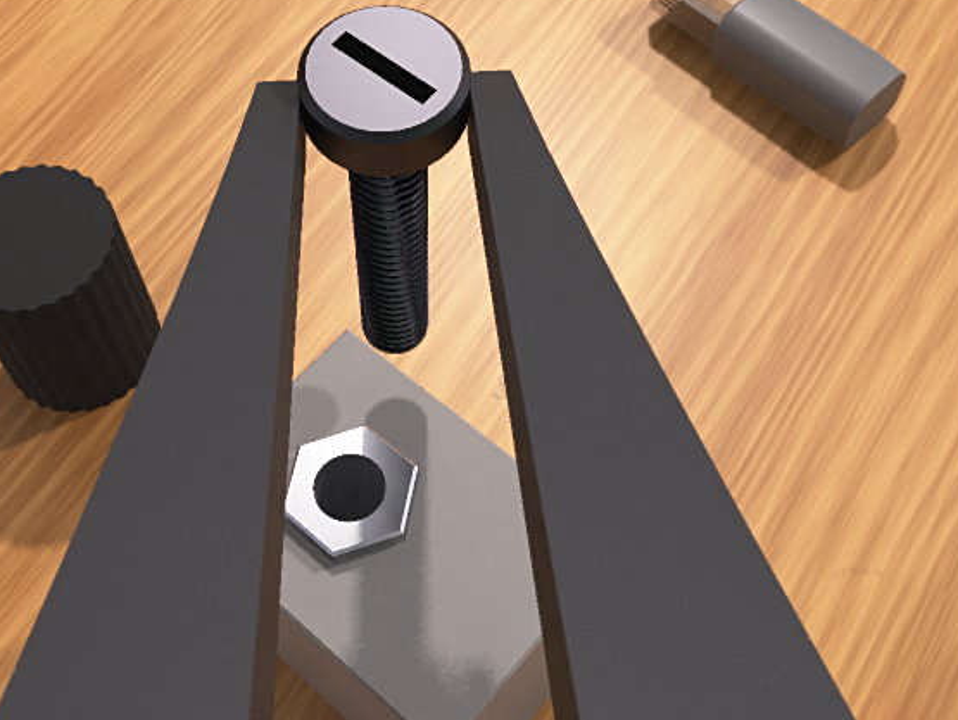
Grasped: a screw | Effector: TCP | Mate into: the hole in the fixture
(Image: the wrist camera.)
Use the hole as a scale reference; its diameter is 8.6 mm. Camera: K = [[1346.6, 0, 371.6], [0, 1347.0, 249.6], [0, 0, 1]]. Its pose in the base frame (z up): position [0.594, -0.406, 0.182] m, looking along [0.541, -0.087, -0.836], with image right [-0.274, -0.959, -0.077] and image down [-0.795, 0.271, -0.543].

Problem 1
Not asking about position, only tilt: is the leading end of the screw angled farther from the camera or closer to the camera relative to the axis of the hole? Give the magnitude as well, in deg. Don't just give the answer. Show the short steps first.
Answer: If it were straight, the screw would be seen about 30° from end-on
It's seen about 27° from end-on
Its top leans 30 - 27 = 3° closer to the camera, so its leading end points farther from the camera
So: farther, 3 degrees
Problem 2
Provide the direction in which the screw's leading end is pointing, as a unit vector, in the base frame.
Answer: [0.06, 0.03, -1.00]
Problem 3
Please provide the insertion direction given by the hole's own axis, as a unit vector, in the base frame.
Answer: [0.00, 0.00, -1.00]
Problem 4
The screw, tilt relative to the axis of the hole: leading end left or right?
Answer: left
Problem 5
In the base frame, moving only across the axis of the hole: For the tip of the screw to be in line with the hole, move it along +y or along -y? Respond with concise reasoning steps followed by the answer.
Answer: Move right ≈ -8.5 mm, along [-0.12, -0.99, 0.00]
Move farther from the camera ≈ -15.6 mm, along [0.99, -0.12, 0.00]
y: -8.5 × -0.99 + -15.6 × -0.12 = 10.3 mm
So: +y
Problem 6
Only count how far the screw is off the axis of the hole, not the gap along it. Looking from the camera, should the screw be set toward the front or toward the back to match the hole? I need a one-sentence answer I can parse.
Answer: It should be set toward the front.
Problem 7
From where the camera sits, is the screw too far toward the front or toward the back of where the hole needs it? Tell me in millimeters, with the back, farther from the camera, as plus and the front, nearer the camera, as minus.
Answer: +15.6 mm
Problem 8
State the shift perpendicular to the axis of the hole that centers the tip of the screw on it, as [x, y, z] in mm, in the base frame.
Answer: [-14.5, 10.4, 0.0]
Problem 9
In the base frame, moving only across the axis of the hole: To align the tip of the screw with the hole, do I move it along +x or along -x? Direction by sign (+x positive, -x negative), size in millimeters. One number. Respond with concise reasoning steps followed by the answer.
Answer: Move right ≈ -8.5 mm, along [-0.12, -0.99, 0.00]
Move farther from the camera ≈ -15.6 mm, along [0.99, -0.12, 0.00]
x: -8.5 × -0.12 + -15.6 × 0.99 = -14.4 mm
So: -14.4
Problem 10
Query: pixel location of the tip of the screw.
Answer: (395, 325)
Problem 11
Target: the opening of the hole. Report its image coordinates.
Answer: (349, 487)
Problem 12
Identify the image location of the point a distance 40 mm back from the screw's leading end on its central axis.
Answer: (386, 128)
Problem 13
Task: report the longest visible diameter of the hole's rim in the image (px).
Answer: 73 px
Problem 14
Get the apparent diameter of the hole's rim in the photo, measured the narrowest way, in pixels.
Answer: 68 px
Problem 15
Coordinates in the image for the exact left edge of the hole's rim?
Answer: (313, 493)
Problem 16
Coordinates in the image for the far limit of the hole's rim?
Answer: (344, 454)
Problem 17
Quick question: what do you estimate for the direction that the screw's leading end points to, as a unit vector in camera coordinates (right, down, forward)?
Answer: [0.04, 0.50, 0.86]
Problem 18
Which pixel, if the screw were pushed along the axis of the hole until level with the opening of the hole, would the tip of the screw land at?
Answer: (399, 358)
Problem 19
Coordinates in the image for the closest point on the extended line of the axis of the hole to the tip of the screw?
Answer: (342, 458)
